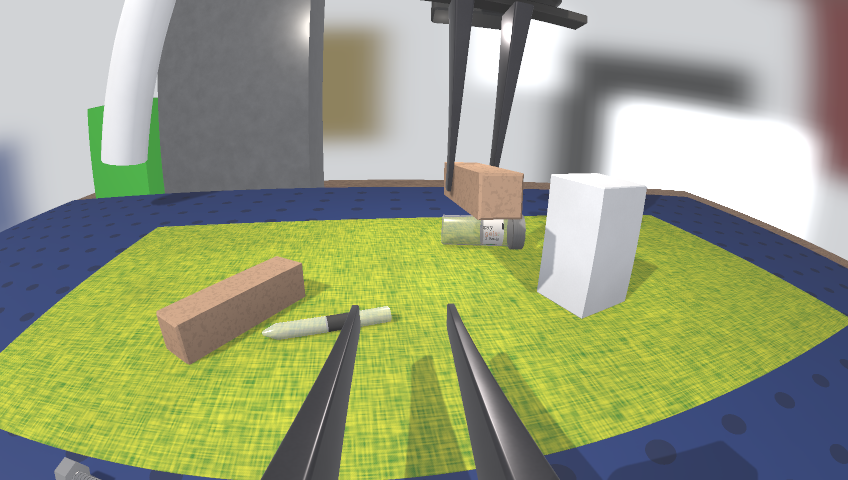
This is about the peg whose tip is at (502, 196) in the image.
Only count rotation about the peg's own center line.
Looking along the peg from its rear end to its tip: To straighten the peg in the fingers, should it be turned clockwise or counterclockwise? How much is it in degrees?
counterclockwise, 6°

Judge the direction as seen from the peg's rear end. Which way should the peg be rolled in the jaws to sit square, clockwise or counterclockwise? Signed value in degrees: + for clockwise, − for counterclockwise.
-6
